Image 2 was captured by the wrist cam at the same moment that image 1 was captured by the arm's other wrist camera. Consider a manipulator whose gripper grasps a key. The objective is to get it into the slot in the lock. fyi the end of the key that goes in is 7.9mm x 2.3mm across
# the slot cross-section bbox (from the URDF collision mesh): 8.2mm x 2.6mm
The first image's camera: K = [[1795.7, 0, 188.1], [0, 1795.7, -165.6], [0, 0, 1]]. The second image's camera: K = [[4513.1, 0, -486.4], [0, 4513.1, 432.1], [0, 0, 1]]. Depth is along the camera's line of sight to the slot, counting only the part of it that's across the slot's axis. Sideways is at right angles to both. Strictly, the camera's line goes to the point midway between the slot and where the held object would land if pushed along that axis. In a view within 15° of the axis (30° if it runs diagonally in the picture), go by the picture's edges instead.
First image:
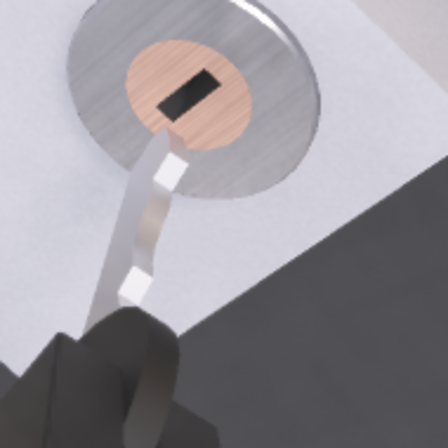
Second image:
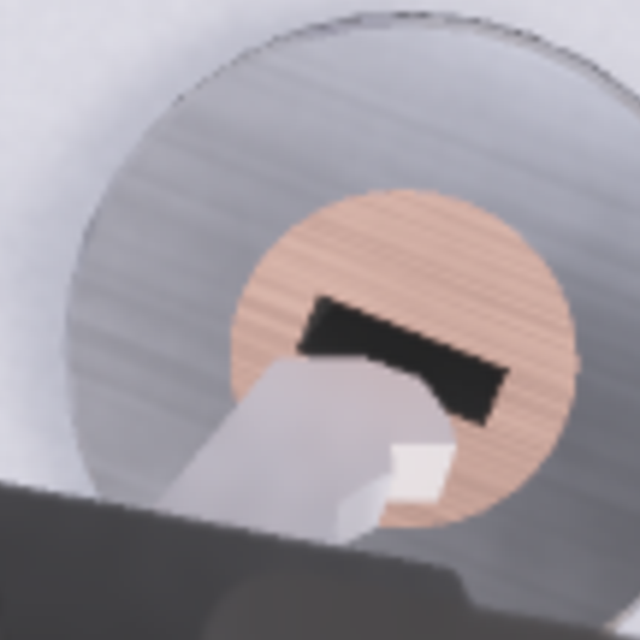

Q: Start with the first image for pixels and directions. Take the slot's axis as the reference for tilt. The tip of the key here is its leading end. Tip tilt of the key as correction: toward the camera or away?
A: As correction, the tip should be tilted 7° away from the camera.

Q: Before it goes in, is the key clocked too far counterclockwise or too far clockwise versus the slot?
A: counterclockwise

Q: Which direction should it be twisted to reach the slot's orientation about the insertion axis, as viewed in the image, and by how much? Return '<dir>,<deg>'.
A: clockwise,4

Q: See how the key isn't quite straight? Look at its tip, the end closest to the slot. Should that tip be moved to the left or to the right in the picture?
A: Right

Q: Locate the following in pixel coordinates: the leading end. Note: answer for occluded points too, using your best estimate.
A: (168, 137)

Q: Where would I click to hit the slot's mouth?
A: (188, 95)

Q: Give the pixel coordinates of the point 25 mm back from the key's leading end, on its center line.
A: (112, 335)

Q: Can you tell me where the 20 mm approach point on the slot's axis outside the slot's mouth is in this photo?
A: (128, 212)

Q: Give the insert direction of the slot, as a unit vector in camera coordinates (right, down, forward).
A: [0.29, -0.44, 0.85]

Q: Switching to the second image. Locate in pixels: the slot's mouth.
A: (401, 360)

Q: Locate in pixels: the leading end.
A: (383, 395)

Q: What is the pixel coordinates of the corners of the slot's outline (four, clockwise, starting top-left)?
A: (318, 292), (509, 368), (484, 428), (294, 351)

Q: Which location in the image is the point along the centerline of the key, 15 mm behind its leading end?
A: (290, 521)

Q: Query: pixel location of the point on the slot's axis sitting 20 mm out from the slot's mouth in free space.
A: (344, 449)

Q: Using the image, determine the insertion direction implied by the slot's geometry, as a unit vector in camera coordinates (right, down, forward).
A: [0.29, -0.18, 0.94]

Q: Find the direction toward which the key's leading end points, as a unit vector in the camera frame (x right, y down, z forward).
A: [0.39, -0.31, 0.87]

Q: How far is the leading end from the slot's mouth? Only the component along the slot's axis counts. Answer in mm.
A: 8 mm

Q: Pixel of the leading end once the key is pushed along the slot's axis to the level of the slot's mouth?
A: (403, 363)

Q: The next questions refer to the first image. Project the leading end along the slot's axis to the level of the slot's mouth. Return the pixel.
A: (189, 95)

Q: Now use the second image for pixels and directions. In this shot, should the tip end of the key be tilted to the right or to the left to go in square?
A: It should be tilted to the left.

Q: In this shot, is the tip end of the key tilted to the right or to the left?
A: It's tilted to the right.

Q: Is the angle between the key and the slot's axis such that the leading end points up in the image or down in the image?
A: Up

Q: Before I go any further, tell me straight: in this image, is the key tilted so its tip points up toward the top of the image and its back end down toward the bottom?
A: Yes
